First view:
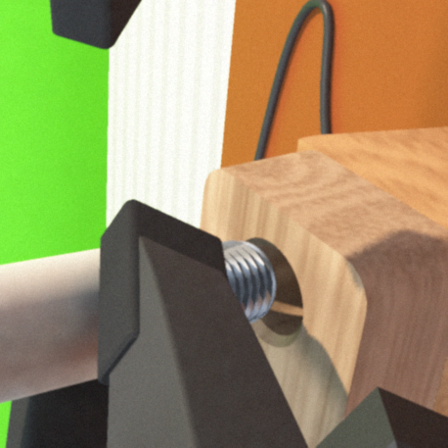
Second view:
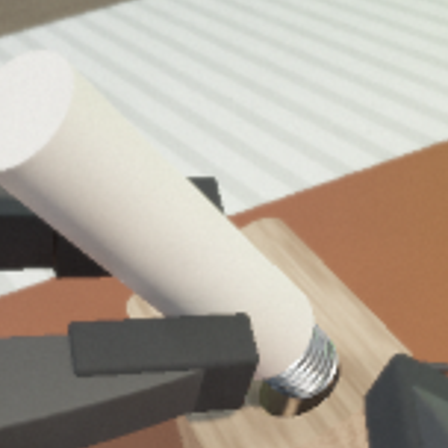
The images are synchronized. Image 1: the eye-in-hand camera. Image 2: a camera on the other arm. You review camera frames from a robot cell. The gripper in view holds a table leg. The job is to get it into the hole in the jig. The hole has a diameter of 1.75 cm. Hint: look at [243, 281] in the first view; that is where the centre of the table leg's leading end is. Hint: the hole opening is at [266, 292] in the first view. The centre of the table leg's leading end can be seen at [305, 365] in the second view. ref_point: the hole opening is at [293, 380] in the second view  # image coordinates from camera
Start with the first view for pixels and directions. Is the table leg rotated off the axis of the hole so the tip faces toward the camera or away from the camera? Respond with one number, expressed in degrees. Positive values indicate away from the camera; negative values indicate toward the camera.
21.5

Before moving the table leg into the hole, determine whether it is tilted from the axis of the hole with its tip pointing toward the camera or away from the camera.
away

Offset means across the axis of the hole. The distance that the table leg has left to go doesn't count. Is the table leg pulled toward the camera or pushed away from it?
pushed

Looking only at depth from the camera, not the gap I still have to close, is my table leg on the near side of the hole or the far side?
It's on the far side.

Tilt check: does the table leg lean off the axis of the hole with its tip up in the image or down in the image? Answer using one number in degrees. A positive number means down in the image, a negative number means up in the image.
2.0

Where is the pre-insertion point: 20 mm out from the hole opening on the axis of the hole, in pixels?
[177, 318]

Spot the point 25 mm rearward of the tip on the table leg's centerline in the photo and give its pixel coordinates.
[158, 299]

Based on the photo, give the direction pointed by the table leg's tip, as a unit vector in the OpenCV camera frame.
[0.68, -0.02, 0.73]

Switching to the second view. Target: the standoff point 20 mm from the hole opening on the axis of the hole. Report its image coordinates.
[260, 313]

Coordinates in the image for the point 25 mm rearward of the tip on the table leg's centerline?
[250, 317]

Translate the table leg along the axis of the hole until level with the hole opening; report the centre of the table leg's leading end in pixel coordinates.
[309, 375]

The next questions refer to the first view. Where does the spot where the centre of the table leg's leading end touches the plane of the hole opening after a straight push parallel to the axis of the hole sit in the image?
[256, 277]
